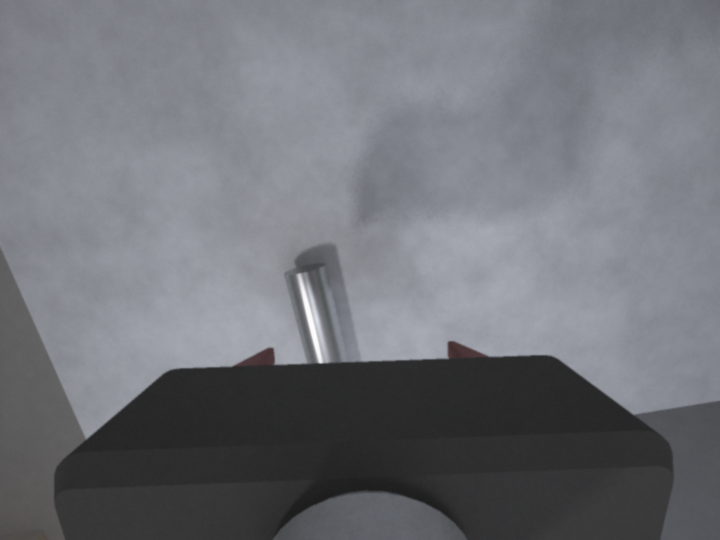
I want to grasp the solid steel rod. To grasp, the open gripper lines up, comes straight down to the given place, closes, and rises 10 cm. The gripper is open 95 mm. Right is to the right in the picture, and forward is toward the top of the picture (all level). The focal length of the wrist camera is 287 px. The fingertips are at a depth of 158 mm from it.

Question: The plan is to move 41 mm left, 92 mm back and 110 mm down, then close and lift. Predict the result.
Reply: It swings in the fingers, since they grip too far from its center of mass.

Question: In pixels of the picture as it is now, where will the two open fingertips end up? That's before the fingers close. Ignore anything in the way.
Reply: [269, 384] and [366, 381]

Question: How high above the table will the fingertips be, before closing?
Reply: 8 mm

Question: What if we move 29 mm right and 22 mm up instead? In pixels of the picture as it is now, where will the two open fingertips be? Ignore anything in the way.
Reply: [323, 377] and [522, 369]

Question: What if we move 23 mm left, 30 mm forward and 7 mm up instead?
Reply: [222, 306] and [410, 300]
